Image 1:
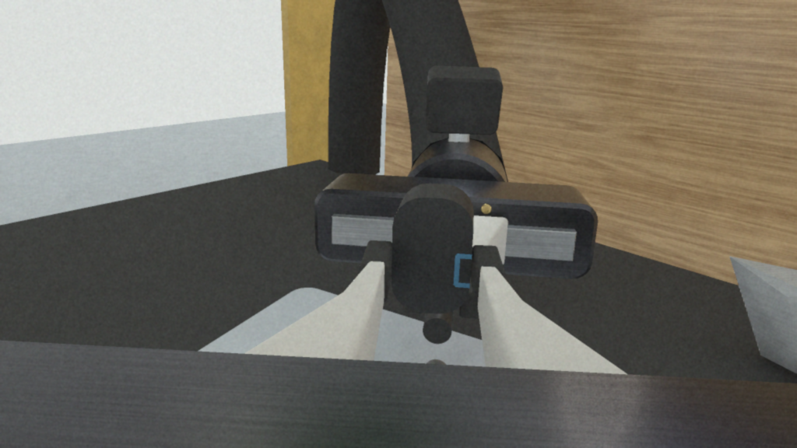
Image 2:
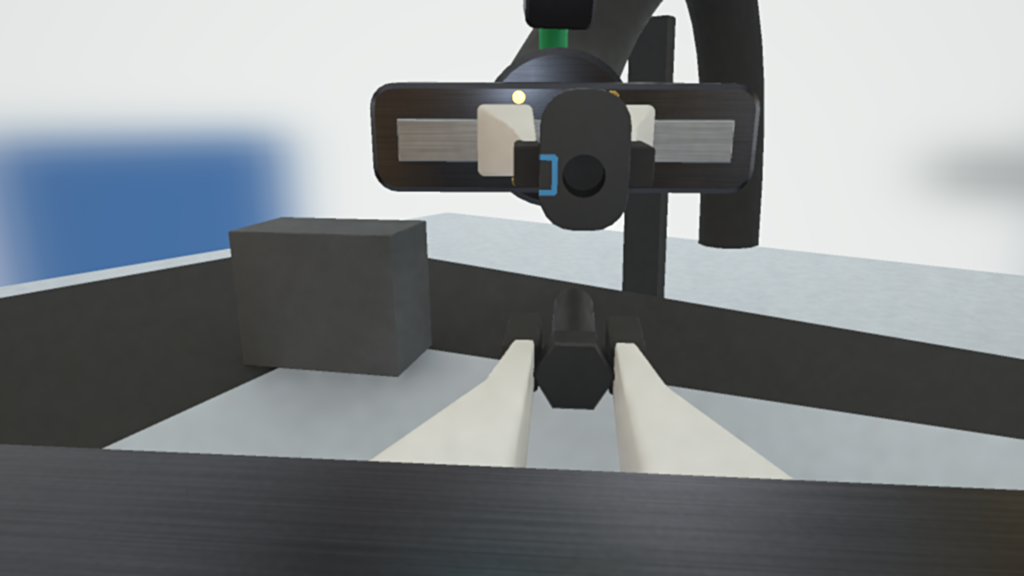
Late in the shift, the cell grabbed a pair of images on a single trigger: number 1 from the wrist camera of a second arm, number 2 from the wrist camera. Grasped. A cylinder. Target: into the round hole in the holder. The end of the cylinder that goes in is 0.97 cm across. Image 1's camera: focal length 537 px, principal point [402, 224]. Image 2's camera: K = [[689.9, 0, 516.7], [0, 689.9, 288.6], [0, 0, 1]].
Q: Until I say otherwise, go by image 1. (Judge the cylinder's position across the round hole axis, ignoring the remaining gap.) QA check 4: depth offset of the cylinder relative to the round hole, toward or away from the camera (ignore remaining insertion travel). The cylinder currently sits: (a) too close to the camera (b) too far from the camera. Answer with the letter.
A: b

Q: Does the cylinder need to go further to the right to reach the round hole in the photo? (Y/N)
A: N

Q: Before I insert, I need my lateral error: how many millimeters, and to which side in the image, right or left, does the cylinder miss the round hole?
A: 4.9 mm, right

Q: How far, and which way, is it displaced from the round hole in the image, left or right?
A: 4.9 mm right
